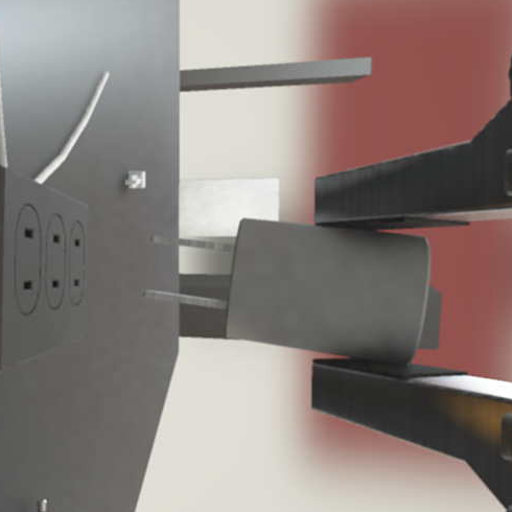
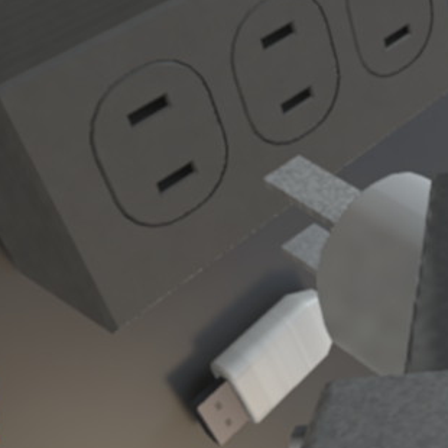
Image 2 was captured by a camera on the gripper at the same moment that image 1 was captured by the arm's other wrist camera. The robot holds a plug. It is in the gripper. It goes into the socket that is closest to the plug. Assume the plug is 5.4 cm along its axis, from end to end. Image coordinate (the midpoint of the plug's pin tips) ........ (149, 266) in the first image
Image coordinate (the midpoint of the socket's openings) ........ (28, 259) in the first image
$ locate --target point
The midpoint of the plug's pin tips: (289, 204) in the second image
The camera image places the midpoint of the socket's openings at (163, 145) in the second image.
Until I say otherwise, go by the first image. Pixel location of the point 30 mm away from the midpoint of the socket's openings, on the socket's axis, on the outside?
(153, 261)
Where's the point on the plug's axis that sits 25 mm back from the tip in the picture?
(263, 281)
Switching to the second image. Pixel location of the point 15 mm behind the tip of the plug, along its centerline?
(362, 250)
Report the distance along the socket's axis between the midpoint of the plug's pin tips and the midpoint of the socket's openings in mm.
29 mm
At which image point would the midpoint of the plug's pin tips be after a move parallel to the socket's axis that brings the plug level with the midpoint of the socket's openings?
(167, 150)
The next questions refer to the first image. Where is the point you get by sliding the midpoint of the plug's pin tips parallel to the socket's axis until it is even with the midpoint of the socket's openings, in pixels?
(28, 264)
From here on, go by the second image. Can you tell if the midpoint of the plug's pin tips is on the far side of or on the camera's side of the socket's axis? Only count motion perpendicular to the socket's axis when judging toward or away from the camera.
Far side
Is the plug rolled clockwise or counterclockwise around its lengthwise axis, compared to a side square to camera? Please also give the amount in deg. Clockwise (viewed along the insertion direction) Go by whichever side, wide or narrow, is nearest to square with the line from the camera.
32 degrees clockwise
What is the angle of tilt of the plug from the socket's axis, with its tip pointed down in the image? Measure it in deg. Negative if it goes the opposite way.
-6
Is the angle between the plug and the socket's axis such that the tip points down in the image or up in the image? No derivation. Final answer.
Up
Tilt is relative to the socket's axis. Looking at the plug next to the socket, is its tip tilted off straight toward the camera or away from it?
Its tip is tilted off toward the camera.
